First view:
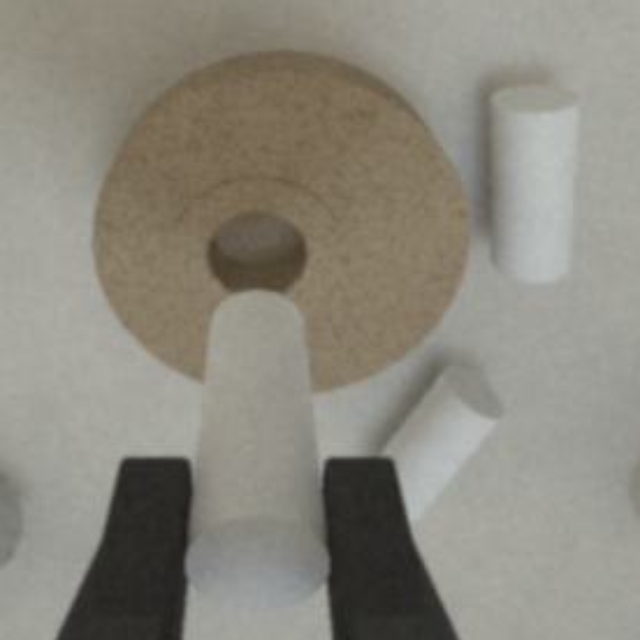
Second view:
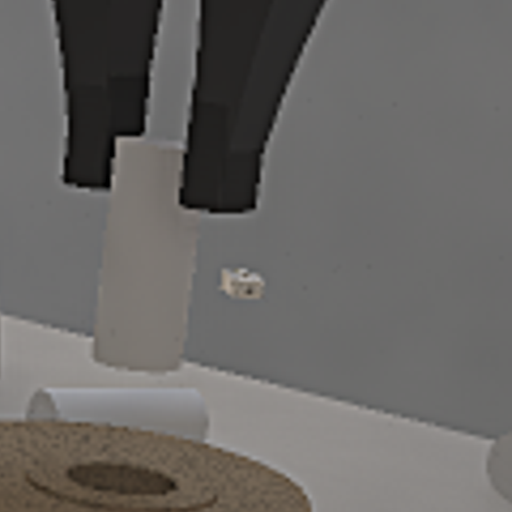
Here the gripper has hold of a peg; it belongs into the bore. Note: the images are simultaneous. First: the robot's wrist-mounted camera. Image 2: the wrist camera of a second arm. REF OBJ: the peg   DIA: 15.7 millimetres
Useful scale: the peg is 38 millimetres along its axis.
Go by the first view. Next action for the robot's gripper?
It's lined up and straight, so push it straight in.
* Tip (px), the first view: [257, 329]
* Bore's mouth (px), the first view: [257, 257]
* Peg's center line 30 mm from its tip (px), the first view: [257, 499]
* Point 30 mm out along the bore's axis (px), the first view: [257, 369]
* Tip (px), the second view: [135, 361]
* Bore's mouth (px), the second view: [121, 477]
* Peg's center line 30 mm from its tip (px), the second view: [157, 188]
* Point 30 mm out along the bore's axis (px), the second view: [142, 310]
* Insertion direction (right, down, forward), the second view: [-0.11, 0.96, 0.25]
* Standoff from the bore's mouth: 21.0 mm
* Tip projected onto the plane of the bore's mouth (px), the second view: [121, 477]
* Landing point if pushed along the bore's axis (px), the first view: [257, 257]
